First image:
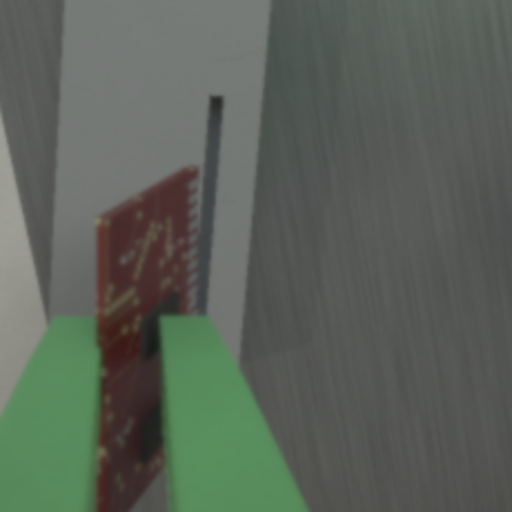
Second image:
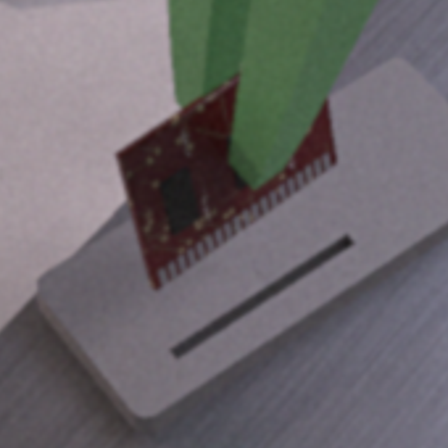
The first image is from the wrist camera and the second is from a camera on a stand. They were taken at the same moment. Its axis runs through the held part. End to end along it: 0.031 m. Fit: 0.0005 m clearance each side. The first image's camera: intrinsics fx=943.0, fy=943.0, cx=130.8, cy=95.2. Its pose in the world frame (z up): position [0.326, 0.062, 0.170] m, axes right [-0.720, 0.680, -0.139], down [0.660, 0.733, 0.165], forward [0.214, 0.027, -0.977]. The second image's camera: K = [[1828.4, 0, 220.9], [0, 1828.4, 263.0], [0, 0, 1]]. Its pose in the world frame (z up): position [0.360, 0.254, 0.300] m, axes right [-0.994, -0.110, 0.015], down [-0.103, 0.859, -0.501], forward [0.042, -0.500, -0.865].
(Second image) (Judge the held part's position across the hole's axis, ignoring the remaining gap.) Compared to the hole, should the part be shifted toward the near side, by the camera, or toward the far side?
Toward the far side, 3.1 mm.

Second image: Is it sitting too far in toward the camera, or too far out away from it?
Too far in toward the camera

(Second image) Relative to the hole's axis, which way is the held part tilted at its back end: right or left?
Left

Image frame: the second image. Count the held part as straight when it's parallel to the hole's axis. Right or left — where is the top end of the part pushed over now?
It is pushed over to the left.

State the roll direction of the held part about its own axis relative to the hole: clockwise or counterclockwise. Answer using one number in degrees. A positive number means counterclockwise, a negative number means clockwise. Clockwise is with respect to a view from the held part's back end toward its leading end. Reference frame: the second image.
+4

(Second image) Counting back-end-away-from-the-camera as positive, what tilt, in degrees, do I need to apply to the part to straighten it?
-12 degrees

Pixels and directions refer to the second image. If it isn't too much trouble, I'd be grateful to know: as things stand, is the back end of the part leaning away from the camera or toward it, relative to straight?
Away
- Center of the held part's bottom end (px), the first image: (192, 297)
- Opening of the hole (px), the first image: (207, 209)
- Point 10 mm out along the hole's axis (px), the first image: (204, 226)
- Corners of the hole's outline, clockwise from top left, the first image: (209, 95), (224, 96), (206, 319), (192, 317)
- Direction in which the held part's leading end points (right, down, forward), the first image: [0.41, -0.13, 0.90]
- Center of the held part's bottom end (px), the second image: (246, 224)
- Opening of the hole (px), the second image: (263, 295)
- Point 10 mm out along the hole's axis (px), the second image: (265, 268)
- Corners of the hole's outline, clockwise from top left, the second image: (168, 349), (347, 233), (355, 243), (177, 359)
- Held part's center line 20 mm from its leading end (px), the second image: (228, 138)
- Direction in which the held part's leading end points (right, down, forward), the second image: [0.15, 0.67, 0.72]
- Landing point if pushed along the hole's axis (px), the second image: (241, 308)
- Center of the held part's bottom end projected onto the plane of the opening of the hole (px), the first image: (204, 235)

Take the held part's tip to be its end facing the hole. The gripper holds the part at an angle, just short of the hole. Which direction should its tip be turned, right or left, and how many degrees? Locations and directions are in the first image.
Left, 16 degrees

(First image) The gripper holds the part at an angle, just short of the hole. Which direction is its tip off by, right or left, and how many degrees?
Right, 16 degrees
